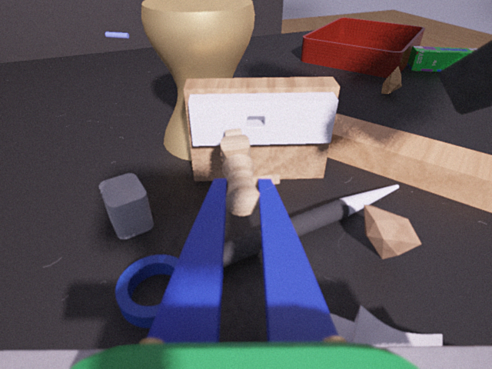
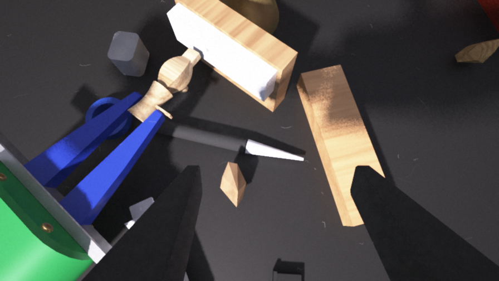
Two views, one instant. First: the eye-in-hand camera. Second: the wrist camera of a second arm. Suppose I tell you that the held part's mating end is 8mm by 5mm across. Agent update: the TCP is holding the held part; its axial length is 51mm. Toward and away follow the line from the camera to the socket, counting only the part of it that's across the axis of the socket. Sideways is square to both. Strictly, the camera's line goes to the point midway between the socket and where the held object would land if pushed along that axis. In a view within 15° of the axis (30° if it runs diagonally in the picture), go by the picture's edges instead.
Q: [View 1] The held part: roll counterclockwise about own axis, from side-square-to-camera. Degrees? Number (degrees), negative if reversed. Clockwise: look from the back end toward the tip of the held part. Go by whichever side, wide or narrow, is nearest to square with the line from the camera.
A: -1
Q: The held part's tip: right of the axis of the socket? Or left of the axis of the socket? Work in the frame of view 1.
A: Left
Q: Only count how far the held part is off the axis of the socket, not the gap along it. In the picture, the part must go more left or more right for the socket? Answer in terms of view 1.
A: More right
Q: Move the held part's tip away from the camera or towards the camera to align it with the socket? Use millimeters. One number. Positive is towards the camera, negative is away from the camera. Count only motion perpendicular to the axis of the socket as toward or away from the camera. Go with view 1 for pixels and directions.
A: 3.1
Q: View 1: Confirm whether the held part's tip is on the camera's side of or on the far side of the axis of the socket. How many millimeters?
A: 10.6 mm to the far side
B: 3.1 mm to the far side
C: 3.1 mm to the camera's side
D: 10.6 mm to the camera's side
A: B
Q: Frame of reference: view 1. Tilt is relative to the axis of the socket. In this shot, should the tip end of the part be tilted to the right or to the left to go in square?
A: It should be tilted to the right.
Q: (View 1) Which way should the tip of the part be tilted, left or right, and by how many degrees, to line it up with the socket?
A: Right, 3 degrees
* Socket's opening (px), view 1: [256, 121]
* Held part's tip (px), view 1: [233, 133]
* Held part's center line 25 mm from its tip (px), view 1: [237, 162]
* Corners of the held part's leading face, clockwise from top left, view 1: [224, 129], [241, 127], [242, 136], [225, 138]
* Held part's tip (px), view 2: [195, 52]
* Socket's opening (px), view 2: [212, 54]
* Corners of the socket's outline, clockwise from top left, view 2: [205, 47], [217, 56], [218, 61], [207, 53]
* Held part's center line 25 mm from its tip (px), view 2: [168, 83]
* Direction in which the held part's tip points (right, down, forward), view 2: [0.58, -0.79, 0.23]
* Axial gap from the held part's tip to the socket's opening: 3.2 mm
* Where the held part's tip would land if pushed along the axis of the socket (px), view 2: [198, 48]
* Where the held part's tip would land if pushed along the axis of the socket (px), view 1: [233, 129]
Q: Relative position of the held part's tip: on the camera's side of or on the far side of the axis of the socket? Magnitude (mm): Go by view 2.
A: 9.1 mm to the far side
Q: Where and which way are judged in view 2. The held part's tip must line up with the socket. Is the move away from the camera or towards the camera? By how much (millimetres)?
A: 9.1 mm towards
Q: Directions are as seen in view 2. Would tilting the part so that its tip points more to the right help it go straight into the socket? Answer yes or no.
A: yes
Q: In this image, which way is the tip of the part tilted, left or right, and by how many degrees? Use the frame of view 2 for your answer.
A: Left, 3 degrees
